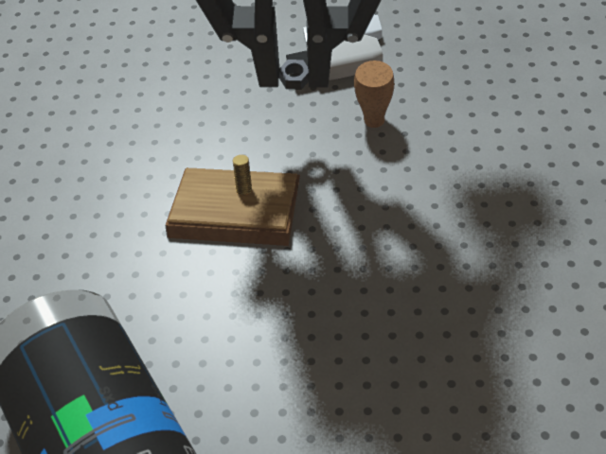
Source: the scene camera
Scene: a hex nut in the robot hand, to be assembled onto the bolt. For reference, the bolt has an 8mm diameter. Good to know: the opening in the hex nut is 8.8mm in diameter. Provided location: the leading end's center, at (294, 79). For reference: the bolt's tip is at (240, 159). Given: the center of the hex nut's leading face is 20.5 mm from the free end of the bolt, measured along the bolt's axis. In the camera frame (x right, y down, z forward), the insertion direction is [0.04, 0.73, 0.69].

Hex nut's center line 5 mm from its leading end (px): (294, 72)
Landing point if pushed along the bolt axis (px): (296, 114)
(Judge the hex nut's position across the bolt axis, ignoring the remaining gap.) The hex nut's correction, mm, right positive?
-28.4 mm
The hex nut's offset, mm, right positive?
28.4 mm
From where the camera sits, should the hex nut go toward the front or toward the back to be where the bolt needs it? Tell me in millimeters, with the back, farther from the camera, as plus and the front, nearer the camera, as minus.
-31.4 mm
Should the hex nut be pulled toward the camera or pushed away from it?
pulled
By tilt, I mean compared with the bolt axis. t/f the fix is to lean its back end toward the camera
false
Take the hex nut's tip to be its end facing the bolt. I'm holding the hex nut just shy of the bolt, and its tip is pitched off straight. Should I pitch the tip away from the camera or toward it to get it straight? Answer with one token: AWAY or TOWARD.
TOWARD
